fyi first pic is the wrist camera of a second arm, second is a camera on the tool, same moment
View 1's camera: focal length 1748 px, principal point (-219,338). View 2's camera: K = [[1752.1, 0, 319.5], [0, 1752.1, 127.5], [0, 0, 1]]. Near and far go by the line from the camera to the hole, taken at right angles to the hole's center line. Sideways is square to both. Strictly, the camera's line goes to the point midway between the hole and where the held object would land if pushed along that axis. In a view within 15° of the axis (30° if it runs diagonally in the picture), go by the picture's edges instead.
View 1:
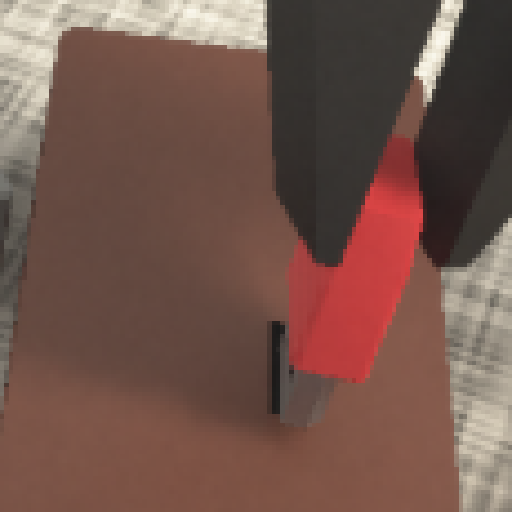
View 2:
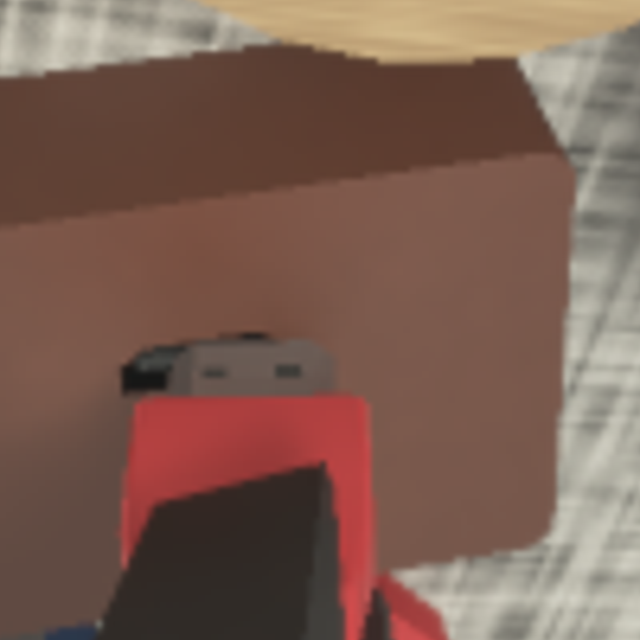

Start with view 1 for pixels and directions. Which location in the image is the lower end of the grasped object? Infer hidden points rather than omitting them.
(299,389)

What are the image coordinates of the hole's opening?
(292,369)

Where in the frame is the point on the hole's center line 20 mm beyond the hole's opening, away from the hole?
(336,242)

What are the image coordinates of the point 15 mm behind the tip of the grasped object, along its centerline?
(340,282)

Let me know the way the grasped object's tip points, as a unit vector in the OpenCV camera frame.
[-0.11, 0.78, 0.62]

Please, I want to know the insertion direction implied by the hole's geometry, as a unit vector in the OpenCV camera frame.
[-0.02, 0.68, 0.73]

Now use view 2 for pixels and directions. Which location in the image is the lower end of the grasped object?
(253,360)

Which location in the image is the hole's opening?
(203,361)

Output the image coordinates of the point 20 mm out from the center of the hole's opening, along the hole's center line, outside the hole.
(236,535)

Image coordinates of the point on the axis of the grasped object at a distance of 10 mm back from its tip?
(251,438)

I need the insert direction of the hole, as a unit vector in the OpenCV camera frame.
[-0.18, -0.57, 0.80]

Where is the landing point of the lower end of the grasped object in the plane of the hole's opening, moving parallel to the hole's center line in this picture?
(251,350)

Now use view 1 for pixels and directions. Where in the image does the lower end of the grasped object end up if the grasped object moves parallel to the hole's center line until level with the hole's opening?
(296,397)

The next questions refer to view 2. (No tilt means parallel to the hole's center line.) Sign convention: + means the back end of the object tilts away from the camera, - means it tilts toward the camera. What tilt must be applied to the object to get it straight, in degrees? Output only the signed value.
+4

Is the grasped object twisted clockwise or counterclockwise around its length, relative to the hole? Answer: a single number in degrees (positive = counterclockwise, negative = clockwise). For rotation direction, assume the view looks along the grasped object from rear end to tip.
-2

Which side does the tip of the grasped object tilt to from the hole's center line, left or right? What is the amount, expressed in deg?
9 degrees right

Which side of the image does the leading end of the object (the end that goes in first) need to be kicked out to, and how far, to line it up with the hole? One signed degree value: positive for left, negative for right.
9°

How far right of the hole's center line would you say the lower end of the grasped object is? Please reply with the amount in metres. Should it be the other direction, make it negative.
0.004

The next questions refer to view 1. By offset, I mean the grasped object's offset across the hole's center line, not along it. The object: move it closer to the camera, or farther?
Farther

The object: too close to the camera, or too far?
Too close

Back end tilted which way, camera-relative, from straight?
Away from the camera.

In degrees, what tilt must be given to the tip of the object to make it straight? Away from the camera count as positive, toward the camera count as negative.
+10°
